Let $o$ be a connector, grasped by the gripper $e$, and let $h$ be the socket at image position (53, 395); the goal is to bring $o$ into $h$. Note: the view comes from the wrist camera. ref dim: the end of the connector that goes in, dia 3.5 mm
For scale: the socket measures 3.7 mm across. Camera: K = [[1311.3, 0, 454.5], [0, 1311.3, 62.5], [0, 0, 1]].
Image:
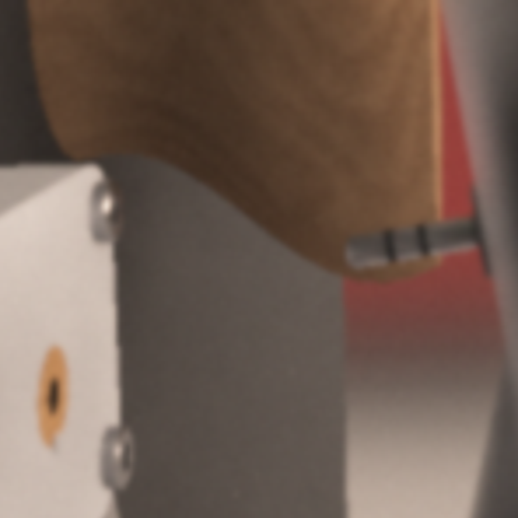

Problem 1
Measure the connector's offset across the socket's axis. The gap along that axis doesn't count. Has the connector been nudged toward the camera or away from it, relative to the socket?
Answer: Away from it
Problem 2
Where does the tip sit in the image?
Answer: [348, 252]
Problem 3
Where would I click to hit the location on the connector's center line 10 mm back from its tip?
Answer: [441, 237]
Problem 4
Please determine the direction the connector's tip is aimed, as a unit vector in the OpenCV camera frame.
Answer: [-0.98, 0.17, 0.05]
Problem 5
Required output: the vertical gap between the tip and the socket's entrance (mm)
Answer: 27.5 mm
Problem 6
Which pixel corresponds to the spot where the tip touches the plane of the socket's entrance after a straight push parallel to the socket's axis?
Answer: [87, 257]
